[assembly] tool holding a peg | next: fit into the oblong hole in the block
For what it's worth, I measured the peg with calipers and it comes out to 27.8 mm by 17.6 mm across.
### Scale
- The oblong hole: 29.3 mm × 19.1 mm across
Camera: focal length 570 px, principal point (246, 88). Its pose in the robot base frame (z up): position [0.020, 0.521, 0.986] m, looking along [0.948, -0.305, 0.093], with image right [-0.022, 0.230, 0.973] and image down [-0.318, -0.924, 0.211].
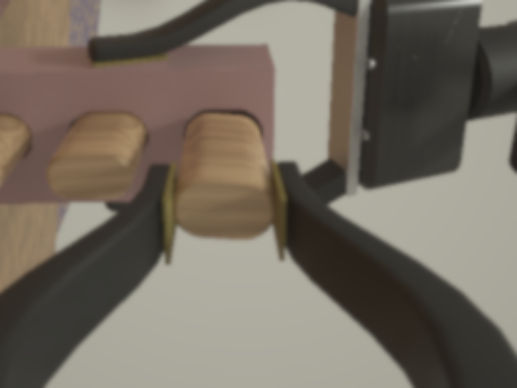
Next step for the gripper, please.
Swing the peg's rear end 6° farther from the camera, pivoting on its leading end. Twist it 6° counterclockwise, as seen from its rear end. Then push it straight in.
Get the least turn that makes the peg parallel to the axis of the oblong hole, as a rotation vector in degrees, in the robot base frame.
[0, 1, 6]
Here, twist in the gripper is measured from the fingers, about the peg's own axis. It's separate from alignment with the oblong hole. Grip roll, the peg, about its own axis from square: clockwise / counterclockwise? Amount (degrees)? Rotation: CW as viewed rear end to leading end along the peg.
clockwise, 6°
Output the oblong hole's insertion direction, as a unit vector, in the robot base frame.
[1.00, 0.00, -0.02]
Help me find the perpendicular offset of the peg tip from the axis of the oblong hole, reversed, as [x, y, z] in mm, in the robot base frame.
[0.0, 0.1, 0.0]
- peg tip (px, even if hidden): (223, 136)
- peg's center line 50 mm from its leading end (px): (223, 187)
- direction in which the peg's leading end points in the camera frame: [-0.04, -0.22, 0.97]
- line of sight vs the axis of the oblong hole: 23°
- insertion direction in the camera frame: [-0.04, -0.32, 0.95]
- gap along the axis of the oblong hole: 1.6 mm
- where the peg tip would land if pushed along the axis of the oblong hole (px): (223, 134)
